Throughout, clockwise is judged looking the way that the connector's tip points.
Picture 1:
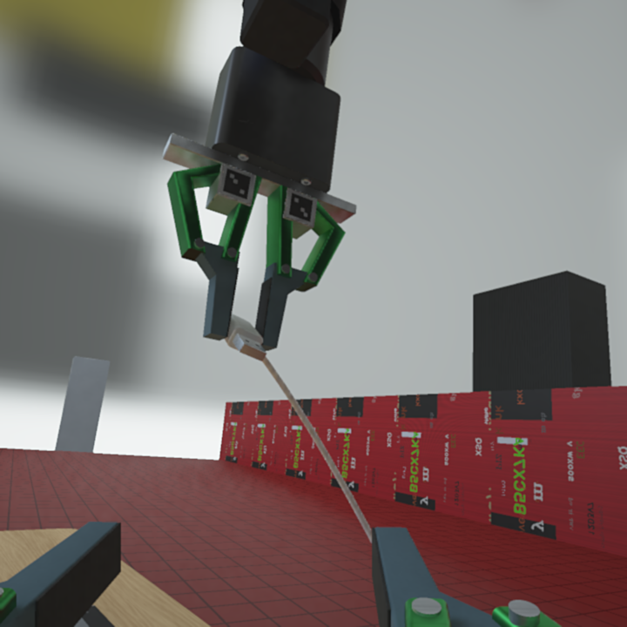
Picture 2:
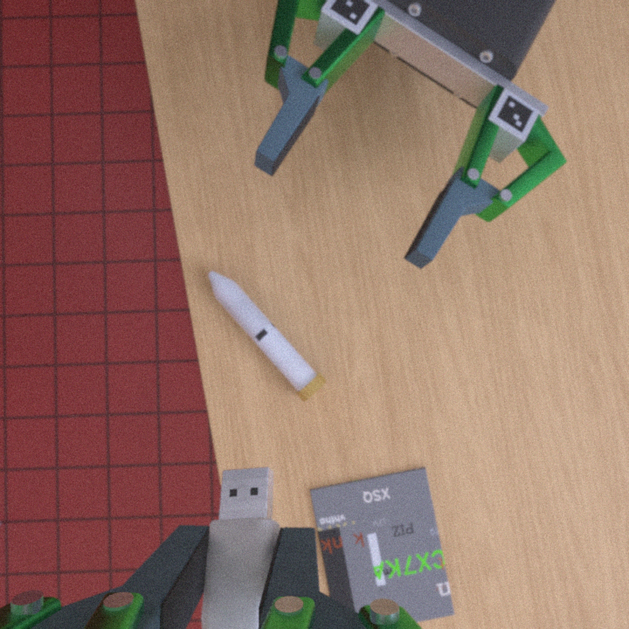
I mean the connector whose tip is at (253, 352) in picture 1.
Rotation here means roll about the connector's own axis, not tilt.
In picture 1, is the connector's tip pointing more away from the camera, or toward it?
Toward
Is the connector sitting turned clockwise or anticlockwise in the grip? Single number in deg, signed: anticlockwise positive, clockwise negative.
11
